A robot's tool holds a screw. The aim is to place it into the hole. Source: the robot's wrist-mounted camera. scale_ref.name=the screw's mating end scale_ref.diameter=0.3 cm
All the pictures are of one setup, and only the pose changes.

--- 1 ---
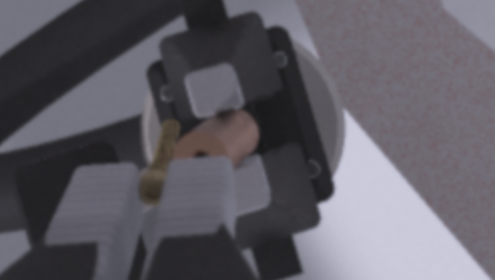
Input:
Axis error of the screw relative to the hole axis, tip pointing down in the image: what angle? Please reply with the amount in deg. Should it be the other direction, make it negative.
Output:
-10
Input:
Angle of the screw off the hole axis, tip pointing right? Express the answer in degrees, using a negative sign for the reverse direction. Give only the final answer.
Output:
-13
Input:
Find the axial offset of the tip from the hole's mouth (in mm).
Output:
16.1 mm

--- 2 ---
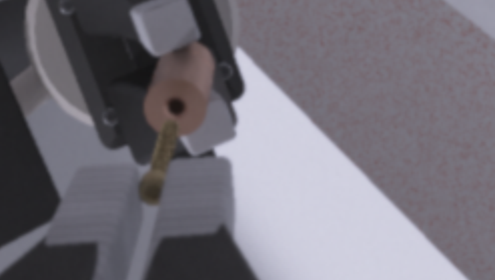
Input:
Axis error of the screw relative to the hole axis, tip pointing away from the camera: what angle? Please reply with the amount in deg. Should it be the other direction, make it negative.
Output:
0
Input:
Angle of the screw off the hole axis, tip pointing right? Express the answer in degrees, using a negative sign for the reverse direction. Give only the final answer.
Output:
0
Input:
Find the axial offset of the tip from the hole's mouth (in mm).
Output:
8.8 mm

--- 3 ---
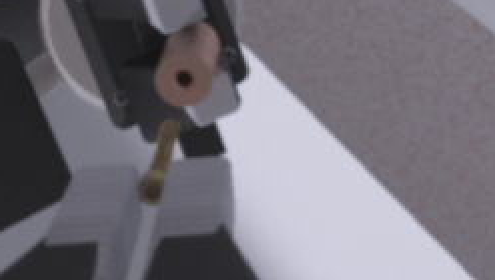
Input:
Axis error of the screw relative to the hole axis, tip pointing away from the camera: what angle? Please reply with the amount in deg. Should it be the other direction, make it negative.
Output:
0
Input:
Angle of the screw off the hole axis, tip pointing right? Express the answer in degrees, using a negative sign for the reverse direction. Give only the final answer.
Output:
0
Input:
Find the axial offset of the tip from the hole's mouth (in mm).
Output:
23.4 mm

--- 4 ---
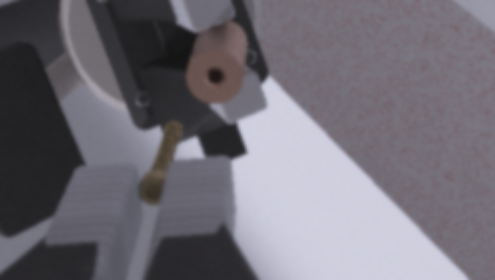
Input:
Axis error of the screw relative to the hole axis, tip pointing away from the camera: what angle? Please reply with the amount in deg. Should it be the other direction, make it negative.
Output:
0
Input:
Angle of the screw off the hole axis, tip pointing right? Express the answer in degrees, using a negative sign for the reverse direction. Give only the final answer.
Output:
+1
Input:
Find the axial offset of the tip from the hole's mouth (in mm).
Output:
25.5 mm
